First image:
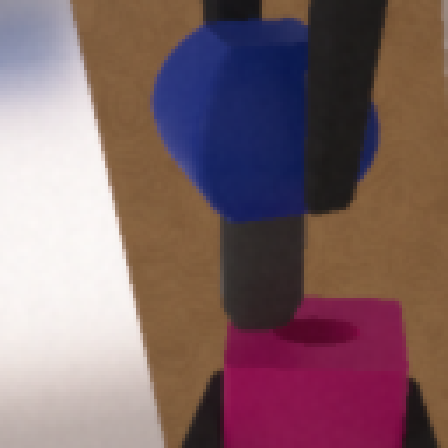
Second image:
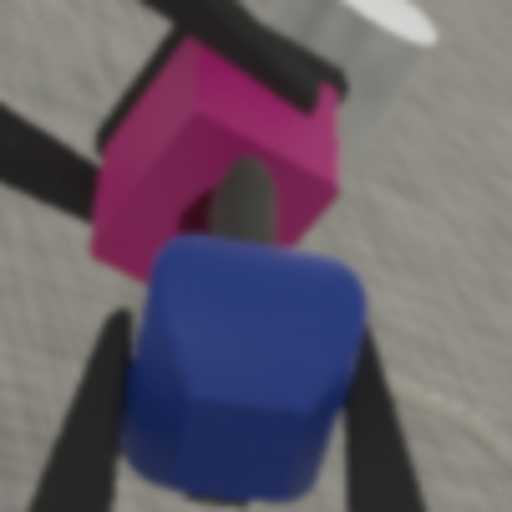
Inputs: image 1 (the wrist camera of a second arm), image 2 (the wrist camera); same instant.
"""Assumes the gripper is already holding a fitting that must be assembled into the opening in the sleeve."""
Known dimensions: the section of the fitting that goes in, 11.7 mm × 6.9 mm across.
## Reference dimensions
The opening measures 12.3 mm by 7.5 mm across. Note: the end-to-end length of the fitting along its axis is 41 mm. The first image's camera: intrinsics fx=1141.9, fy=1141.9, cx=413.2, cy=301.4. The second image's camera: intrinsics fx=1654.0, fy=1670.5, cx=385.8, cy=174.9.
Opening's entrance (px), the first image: [317, 330]
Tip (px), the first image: [263, 321]
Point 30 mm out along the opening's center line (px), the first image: [324, 128]
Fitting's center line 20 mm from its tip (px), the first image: [264, 187]
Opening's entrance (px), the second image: [212, 222]
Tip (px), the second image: [243, 185]
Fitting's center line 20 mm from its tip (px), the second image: [241, 304]
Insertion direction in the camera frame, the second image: [-0.04, -0.60, 0.80]
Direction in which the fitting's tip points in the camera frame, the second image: [-0.06, -0.60, 0.80]
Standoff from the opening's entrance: 1.6 mm
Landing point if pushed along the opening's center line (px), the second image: [244, 177]
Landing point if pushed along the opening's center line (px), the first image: [263, 331]
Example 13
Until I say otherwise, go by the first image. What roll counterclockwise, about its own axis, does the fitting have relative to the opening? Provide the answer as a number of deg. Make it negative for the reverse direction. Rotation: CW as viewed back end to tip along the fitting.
22
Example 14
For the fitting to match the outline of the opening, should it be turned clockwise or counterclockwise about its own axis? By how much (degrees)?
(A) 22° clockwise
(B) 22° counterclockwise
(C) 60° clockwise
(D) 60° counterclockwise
A
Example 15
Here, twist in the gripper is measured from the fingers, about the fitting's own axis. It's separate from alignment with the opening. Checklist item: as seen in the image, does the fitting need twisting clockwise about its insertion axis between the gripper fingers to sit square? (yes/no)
No
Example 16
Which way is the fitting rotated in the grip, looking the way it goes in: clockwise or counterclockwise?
clockwise
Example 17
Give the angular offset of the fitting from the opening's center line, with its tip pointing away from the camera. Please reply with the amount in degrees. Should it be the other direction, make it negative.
-1
